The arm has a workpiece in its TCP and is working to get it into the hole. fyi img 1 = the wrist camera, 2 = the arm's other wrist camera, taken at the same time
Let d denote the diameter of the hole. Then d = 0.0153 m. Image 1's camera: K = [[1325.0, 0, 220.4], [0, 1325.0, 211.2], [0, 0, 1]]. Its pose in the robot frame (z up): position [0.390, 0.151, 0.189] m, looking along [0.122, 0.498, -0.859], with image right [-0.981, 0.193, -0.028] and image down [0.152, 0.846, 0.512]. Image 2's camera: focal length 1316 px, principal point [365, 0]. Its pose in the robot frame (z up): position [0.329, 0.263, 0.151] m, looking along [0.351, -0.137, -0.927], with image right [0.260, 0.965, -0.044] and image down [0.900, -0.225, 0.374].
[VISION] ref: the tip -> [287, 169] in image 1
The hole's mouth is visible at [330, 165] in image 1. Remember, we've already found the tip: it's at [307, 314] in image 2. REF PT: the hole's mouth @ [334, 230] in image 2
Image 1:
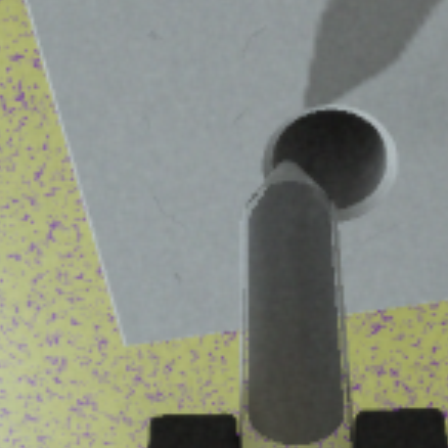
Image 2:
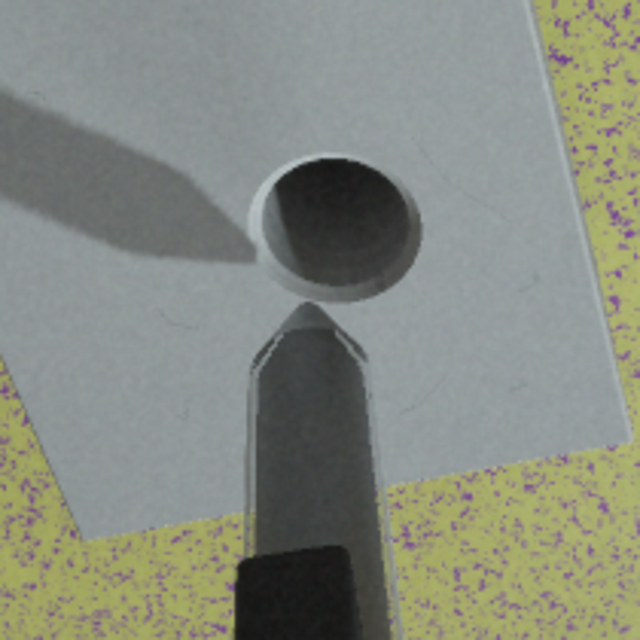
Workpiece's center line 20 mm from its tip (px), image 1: [291, 271]
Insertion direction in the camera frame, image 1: [0.03, -0.51, 0.86]
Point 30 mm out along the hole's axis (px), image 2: [310, 429]
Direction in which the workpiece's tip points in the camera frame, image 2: [-0.07, -0.36, 0.93]
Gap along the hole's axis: 6.2 mm
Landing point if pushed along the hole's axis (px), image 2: [312, 278]
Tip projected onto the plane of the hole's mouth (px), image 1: [287, 146]
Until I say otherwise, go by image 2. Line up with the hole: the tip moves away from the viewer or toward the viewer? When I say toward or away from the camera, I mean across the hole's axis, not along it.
Toward
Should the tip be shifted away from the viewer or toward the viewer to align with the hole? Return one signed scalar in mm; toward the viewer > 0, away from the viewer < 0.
6.1
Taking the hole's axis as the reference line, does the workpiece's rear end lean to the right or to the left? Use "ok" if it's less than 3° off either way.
Right
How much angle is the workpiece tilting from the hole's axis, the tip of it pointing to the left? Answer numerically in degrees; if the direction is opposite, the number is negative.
6.2
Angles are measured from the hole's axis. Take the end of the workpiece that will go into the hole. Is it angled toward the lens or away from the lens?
Away from the lens
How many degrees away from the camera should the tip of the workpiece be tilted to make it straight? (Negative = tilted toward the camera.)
-1.6°
